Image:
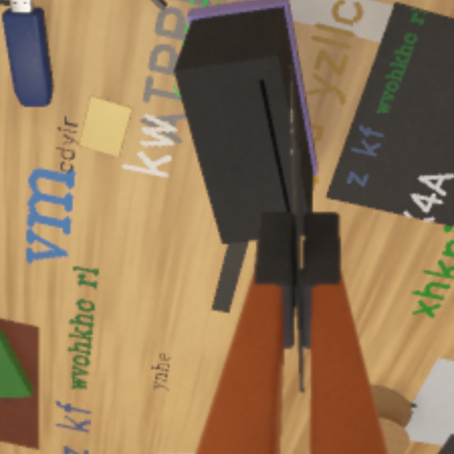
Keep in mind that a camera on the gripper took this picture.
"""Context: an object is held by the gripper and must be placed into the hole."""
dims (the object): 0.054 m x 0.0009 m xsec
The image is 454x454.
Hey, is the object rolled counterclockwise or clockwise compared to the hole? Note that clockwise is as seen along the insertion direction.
Clockwise

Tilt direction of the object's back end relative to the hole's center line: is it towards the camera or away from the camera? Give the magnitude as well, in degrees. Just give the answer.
Towards, 17°

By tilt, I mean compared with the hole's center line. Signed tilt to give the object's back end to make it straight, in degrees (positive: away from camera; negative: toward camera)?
+17°

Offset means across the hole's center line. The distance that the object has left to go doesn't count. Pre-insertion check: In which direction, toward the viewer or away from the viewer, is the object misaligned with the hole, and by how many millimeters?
Toward the viewer, 7 mm

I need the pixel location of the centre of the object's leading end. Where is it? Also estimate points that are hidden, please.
[292, 152]

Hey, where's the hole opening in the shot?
[277, 155]

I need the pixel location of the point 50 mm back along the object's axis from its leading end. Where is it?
[296, 213]

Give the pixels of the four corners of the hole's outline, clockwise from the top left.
[259, 82], [264, 82], [292, 220], [288, 221]

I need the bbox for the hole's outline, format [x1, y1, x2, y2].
[259, 82, 292, 221]

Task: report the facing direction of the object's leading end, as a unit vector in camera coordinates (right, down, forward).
[-0.05, -0.41, 0.91]

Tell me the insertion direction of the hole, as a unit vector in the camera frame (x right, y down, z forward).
[0.01, -0.66, 0.75]

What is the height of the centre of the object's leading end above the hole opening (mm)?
8 mm

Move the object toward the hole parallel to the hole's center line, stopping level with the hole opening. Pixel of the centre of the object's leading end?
[293, 138]

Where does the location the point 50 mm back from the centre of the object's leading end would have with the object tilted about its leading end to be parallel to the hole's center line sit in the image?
[286, 265]
